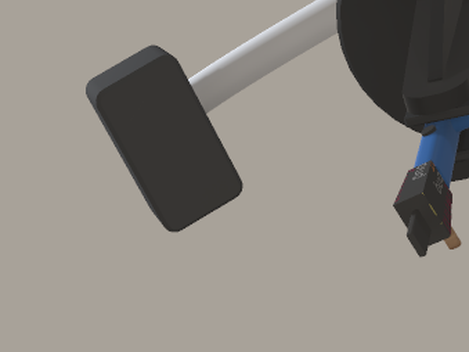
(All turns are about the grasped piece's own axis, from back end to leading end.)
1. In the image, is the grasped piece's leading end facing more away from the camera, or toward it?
Toward
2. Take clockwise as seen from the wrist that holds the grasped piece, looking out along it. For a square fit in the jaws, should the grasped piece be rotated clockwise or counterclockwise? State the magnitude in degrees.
Counterclockwise, 14°
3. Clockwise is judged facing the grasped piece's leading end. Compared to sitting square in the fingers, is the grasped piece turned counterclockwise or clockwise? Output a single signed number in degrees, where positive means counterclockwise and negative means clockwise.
14
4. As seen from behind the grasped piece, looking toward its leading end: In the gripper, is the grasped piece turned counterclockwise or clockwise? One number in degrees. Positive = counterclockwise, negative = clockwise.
-14
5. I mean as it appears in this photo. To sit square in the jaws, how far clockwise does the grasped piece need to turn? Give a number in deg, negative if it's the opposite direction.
14
